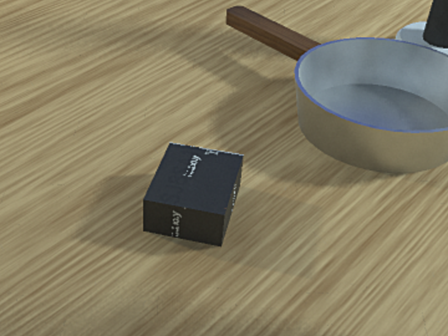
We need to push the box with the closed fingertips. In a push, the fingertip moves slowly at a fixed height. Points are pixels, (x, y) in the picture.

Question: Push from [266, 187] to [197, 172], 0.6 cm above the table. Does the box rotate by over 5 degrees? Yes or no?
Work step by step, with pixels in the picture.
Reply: In the picture, it goes mostly left.
The center of mass is at [194, 192]. Projected to the push's height, it's at [193, 201].
The push's line passes above the center of mass.
Pushing left, above the center of mass, turns it counterclockwise.
Answer: Yes
